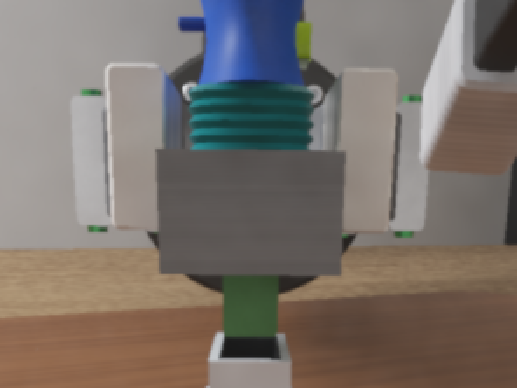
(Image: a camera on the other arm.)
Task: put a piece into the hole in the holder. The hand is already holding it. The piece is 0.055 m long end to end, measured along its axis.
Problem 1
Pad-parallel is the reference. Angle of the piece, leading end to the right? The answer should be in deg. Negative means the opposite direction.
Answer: 0

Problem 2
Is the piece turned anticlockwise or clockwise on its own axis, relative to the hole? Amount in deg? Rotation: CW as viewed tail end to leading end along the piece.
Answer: 0°

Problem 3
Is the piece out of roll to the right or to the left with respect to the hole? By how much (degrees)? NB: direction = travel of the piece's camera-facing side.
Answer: 0°

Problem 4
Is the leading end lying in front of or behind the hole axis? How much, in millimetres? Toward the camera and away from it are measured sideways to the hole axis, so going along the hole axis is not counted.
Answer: In front, 2.1 mm

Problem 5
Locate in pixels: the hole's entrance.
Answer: (250, 346)

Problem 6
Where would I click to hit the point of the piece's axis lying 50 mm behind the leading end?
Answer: (252, 20)

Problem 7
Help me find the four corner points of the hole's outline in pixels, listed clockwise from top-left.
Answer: (226, 335), (274, 335), (277, 358), (221, 358)

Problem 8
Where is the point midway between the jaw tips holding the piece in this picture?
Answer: (251, 151)

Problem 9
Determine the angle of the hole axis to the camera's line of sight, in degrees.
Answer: 79°

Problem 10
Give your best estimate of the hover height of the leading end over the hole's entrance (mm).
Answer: 4.1 mm

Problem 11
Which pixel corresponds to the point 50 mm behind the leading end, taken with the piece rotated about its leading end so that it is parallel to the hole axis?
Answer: (253, 20)

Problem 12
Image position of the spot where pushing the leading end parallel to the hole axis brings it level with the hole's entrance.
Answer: (250, 348)

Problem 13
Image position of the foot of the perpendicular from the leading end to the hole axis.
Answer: (250, 324)
